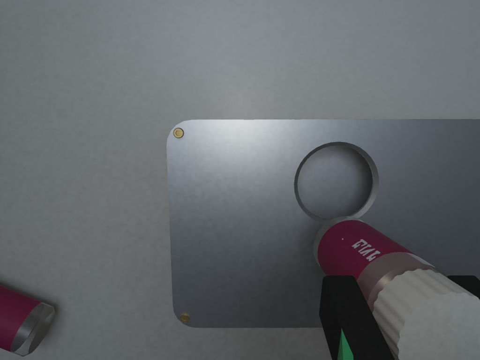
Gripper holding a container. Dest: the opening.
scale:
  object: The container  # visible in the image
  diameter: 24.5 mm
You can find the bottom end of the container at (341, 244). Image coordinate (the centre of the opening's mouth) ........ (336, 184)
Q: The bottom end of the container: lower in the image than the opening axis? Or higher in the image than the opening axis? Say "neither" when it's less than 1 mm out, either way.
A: lower

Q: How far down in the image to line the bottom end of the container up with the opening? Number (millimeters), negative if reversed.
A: -21.1

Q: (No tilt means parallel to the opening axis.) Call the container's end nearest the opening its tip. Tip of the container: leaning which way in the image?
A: Left

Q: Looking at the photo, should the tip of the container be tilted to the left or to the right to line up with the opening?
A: To the right.

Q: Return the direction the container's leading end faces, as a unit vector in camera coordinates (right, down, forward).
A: [-0.09, -0.16, 0.98]

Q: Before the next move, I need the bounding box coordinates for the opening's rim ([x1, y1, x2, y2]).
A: [298, 146, 374, 221]

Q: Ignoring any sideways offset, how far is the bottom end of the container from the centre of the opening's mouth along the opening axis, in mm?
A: 17.3 mm

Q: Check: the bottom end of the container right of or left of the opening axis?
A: left

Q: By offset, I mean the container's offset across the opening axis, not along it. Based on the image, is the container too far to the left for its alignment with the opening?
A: Yes

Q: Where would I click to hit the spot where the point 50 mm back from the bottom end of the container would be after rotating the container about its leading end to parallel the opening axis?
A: (399, 316)

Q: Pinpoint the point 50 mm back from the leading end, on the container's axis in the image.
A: (416, 312)

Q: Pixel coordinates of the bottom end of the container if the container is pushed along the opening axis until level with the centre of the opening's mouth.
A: (330, 230)

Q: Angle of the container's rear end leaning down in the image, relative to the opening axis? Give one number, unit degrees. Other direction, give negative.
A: -1

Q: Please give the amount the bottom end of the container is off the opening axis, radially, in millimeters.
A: 21.2 mm
